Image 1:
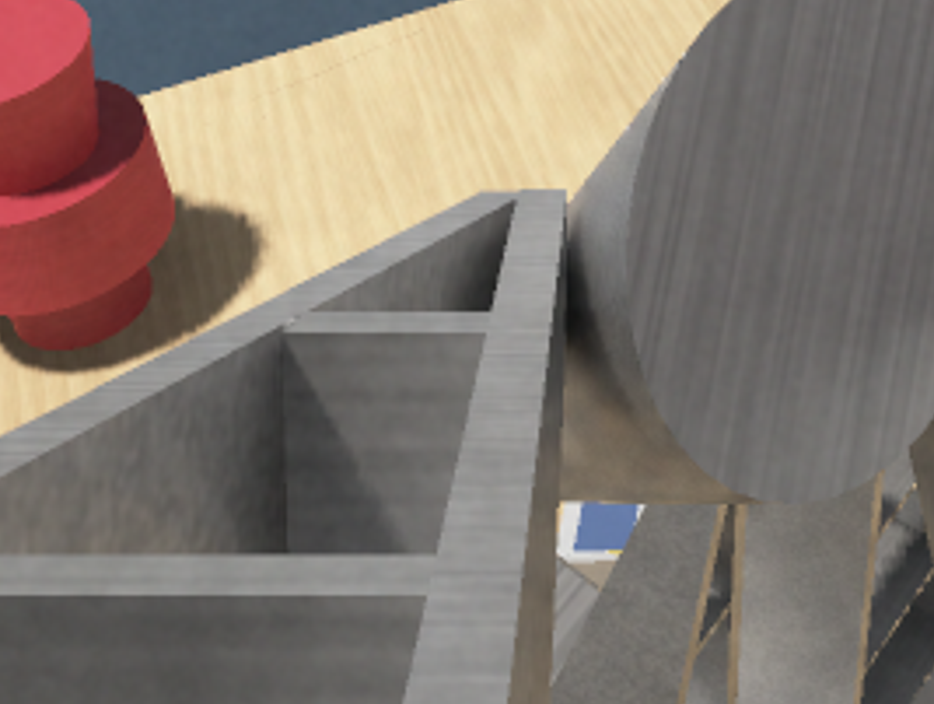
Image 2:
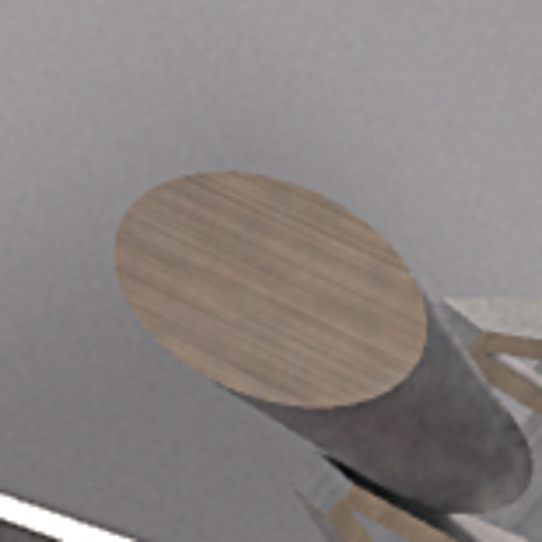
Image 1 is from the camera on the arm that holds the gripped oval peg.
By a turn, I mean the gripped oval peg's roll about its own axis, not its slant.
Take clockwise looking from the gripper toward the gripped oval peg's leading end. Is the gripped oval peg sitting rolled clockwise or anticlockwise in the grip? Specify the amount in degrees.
Clockwise, 11.6°
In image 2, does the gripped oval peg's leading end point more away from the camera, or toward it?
Toward
